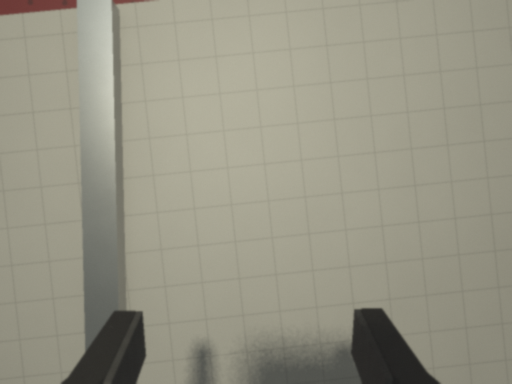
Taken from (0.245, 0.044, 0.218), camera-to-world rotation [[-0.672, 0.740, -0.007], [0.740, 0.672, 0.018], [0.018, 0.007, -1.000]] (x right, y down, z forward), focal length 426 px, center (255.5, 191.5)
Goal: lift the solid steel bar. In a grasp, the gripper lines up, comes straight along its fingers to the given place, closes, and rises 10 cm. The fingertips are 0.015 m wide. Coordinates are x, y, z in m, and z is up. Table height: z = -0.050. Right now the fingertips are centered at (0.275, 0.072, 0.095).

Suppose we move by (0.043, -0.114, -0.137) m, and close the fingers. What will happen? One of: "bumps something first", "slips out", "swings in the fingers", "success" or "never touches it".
bumps something first

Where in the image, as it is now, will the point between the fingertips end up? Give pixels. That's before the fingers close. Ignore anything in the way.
(61, 183)

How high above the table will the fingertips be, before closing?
0.008 m

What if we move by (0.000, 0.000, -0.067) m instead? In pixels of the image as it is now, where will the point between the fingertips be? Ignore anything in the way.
(248, 282)

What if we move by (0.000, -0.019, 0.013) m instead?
(194, 300)

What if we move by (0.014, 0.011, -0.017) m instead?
(244, 370)
